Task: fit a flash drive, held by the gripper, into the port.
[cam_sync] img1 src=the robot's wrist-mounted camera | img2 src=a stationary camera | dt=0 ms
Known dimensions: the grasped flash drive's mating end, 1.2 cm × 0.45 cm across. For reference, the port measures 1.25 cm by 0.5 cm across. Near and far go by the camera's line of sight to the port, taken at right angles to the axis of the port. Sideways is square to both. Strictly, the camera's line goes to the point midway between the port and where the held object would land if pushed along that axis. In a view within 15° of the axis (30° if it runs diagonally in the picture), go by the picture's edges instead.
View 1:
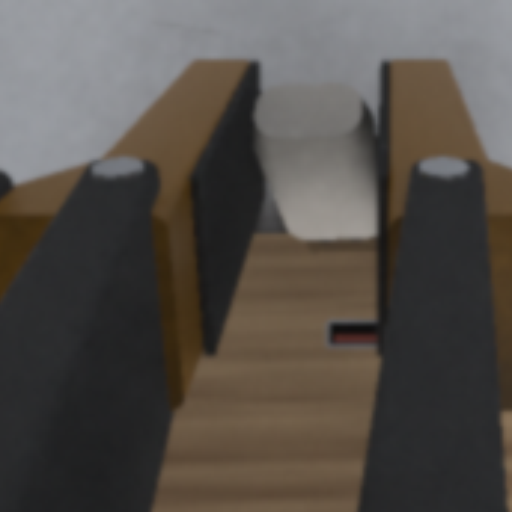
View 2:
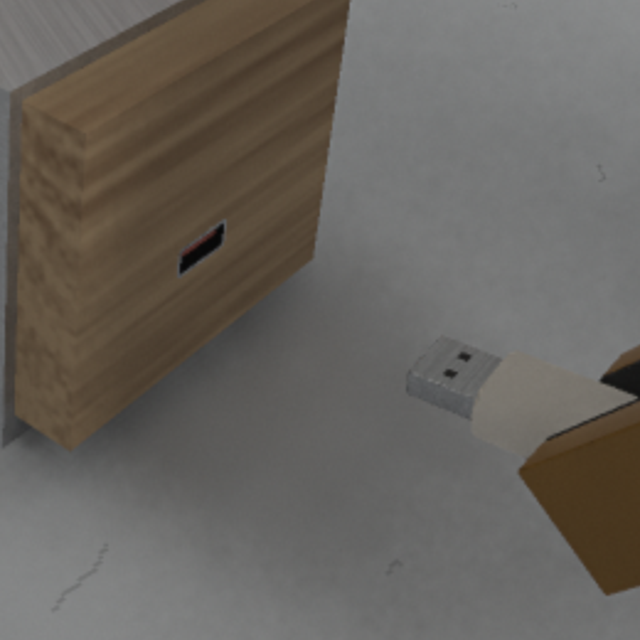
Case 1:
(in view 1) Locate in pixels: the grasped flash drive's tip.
(344,240)
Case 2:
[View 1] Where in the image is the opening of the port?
(357,333)
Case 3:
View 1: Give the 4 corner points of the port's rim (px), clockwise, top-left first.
(328,323), (386,322), (386,343), (328,345)
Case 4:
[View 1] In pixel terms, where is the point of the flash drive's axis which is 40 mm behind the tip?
(314,132)
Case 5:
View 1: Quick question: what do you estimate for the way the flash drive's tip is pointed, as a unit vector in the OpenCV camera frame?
[0.06, 0.47, 0.88]
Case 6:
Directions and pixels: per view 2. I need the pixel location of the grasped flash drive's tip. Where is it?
(423,363)
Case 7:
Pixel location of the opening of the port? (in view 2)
(201,248)
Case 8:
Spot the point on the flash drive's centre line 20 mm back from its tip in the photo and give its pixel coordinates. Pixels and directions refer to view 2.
(541,411)
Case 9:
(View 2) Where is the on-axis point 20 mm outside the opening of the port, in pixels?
(295,298)
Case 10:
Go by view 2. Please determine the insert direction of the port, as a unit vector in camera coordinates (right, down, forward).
[-0.76, -0.36, 0.54]
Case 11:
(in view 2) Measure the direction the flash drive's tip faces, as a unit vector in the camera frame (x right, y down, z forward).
[-0.80, -0.26, 0.54]
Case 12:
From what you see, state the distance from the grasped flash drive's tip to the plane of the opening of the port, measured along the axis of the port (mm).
44 mm
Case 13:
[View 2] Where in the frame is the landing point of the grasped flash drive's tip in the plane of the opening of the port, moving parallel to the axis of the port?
(205,246)
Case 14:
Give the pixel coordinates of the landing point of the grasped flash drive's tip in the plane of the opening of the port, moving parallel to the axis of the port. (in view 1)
(352,333)
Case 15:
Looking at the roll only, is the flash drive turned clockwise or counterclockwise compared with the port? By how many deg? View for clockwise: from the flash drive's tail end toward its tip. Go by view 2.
Clockwise, 1°
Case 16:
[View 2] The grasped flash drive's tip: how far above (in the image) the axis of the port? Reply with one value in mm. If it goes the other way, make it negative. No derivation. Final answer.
1
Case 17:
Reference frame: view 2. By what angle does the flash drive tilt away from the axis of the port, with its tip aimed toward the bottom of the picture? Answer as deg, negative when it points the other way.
6
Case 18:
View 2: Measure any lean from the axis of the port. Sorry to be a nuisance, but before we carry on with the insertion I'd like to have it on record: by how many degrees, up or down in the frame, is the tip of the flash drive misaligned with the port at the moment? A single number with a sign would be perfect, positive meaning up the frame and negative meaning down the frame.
-6°
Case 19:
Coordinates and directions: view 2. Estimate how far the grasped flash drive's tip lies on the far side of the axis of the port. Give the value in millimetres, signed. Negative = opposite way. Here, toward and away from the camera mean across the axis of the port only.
1
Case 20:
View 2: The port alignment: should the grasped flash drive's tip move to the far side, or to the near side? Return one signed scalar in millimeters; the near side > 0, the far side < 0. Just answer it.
1
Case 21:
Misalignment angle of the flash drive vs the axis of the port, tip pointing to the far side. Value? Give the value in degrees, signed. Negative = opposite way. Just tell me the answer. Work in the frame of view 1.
5
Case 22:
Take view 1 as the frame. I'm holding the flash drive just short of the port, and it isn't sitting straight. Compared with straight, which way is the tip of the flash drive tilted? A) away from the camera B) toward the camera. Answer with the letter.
A
